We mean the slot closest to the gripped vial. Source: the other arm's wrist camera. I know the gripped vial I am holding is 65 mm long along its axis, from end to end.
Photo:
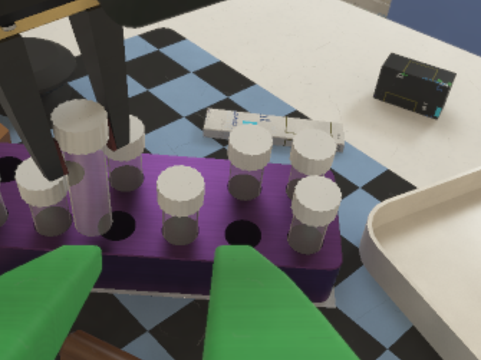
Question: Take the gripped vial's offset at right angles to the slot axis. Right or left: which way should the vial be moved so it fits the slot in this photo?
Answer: right
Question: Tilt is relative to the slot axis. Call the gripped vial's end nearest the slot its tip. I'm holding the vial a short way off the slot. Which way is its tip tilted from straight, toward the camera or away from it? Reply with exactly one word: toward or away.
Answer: toward
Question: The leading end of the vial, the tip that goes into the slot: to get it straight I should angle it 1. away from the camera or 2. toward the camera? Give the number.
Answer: 1
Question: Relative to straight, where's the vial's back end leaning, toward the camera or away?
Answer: It's leaning away from the camera.
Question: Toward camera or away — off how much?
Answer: 5 mm toward the camera.
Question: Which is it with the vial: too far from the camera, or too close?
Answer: Too close to the camera, 5 mm.
